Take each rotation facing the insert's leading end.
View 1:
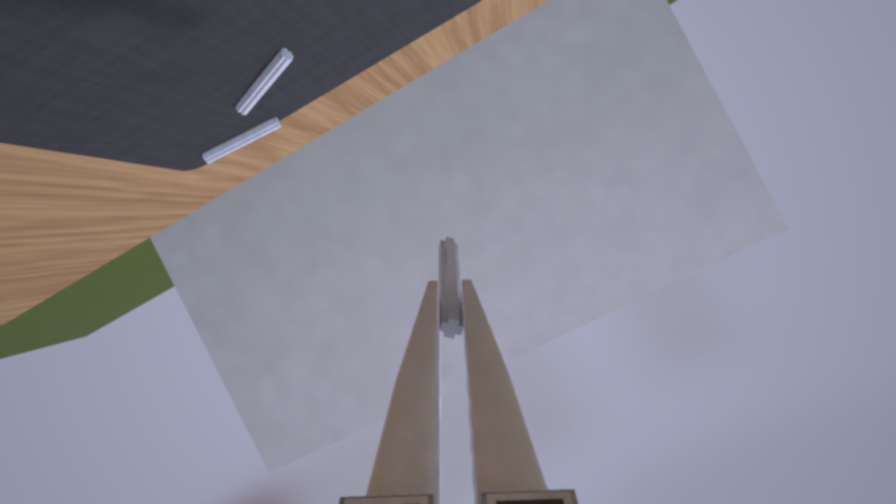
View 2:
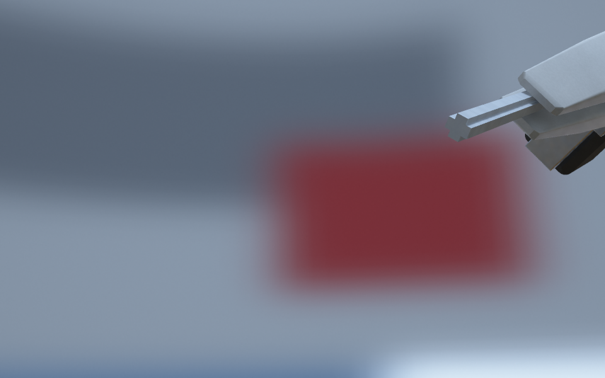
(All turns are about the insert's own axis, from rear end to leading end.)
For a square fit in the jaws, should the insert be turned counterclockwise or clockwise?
clockwise
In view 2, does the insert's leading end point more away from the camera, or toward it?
toward
